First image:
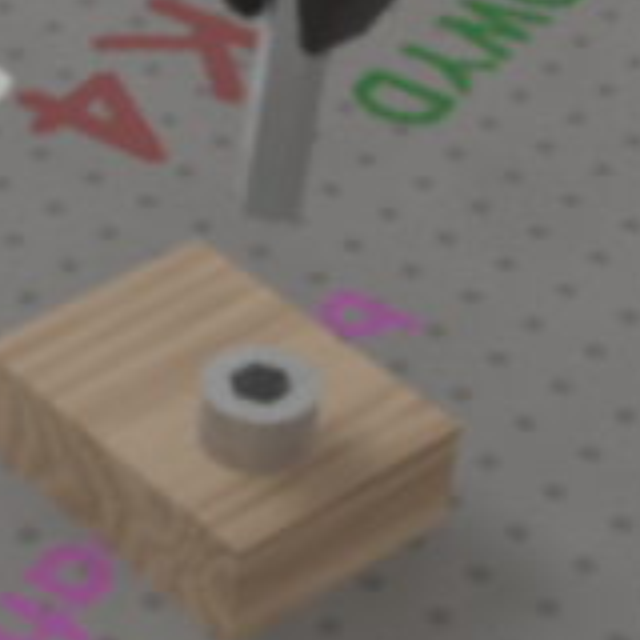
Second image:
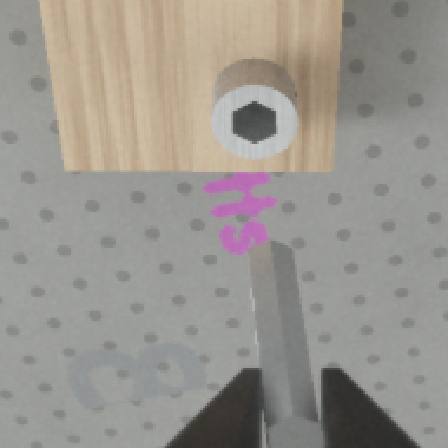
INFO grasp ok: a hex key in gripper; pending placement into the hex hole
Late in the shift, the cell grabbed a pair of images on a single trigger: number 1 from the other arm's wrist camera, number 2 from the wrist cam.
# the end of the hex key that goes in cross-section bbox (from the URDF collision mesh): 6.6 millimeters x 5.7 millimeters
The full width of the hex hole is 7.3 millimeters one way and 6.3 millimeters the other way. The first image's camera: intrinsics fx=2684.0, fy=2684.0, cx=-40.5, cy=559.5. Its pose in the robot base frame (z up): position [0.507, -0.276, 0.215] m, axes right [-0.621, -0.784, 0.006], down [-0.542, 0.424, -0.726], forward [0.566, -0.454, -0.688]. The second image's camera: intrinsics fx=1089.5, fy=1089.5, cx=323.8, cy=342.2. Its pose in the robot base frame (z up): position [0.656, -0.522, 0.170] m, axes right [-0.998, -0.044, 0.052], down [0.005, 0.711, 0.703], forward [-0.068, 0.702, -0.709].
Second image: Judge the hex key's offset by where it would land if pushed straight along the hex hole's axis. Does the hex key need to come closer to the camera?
Yes.

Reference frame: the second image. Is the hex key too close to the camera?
No.

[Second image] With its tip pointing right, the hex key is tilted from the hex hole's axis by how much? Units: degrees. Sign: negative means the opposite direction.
-4

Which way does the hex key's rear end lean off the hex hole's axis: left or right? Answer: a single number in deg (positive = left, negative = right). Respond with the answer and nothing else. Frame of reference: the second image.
-4

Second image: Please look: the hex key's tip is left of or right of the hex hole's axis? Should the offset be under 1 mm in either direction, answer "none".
right
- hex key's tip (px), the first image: (266, 206)
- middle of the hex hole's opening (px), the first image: (260, 383)
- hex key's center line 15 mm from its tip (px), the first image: (288, 78)
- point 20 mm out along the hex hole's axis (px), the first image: (277, 226)
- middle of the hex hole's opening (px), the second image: (254, 123)
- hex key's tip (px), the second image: (270, 256)
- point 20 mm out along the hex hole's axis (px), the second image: (255, 209)
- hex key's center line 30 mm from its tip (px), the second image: (292, 432)
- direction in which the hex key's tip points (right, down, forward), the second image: [-0.12, -0.70, 0.70]
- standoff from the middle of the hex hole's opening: 25.2 mm
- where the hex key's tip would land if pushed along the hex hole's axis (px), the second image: (267, 145)
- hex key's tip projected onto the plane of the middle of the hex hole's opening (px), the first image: (246, 406)
